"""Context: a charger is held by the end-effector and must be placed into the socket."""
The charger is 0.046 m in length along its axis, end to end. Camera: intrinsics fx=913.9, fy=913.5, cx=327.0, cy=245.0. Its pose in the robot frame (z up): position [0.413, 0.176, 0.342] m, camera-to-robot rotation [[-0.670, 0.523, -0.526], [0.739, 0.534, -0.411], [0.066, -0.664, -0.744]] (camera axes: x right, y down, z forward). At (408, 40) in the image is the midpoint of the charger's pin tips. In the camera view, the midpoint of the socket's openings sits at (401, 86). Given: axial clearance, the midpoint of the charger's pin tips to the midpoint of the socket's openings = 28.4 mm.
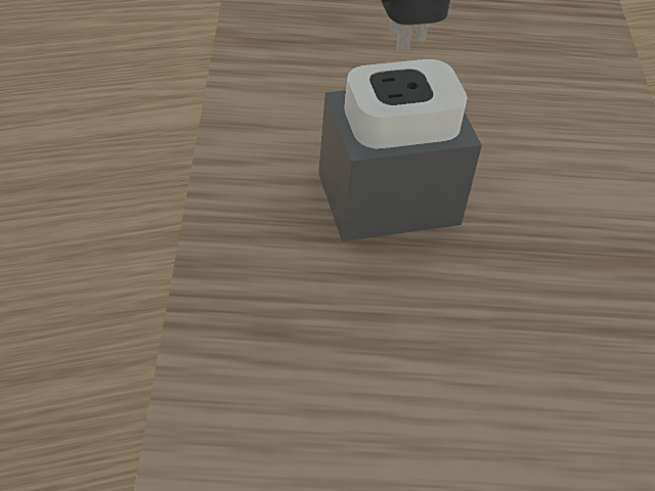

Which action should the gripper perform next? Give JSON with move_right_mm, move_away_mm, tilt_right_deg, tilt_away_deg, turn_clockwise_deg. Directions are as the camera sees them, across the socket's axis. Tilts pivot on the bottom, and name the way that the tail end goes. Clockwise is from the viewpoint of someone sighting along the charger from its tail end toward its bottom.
{"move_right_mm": -0.1, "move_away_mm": 0.2, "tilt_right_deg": 0, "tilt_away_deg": 0, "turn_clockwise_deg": 0}

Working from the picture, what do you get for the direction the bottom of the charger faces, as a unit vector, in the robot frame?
[0.00, 0.00, -1.00]
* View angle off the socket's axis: 52°
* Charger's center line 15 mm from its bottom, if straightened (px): (413, 13)
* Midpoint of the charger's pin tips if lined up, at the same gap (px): (408, 39)
